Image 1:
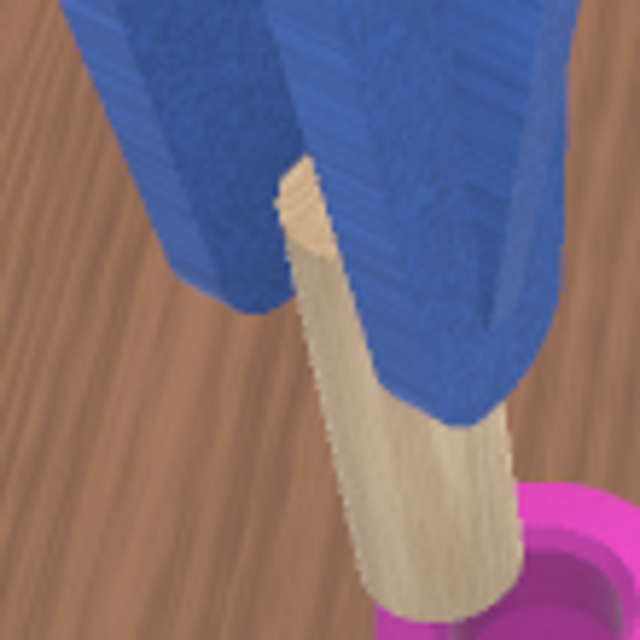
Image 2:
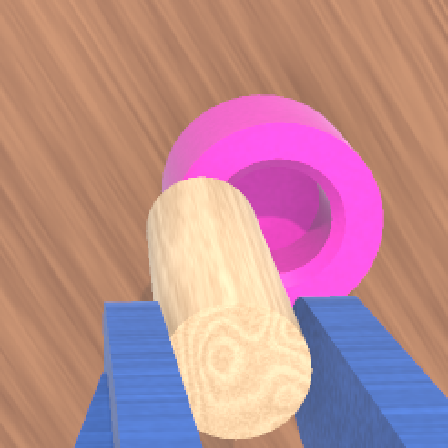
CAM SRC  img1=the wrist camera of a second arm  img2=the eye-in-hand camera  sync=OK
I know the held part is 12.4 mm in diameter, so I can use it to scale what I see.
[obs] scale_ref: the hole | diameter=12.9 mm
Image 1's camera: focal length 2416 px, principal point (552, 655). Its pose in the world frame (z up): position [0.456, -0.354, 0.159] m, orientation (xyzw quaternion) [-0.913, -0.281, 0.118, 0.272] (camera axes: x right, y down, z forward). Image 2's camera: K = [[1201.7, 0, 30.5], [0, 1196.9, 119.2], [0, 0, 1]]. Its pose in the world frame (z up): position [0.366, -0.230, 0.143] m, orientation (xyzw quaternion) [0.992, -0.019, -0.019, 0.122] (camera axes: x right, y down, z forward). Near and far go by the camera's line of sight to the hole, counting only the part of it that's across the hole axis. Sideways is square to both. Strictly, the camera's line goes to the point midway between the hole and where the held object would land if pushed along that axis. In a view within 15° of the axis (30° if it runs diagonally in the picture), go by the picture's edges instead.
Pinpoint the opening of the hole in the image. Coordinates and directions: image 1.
(534, 608)

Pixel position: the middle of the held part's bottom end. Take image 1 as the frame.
(440, 556)

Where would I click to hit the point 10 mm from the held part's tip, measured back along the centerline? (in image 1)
(425, 470)

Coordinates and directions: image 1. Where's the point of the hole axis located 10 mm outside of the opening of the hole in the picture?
(525, 526)

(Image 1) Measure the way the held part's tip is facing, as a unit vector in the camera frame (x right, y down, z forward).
[0.07, 0.58, 0.81]

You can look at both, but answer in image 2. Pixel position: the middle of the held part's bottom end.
(201, 229)

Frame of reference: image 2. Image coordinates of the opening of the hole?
(276, 224)

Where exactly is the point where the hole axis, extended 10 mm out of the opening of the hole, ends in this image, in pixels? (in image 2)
(292, 255)

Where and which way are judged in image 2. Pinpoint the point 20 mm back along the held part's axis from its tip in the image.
(217, 295)

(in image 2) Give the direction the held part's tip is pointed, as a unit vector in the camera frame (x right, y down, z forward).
[0.06, -0.23, 0.97]

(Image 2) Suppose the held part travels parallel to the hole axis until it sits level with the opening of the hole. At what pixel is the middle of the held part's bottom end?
(200, 228)

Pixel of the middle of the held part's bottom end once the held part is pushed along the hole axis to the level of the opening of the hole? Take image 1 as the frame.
(441, 560)

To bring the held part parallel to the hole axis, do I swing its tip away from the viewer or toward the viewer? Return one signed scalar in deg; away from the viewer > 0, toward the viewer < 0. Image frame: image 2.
-1.3

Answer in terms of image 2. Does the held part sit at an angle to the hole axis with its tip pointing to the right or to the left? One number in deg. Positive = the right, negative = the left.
1.0
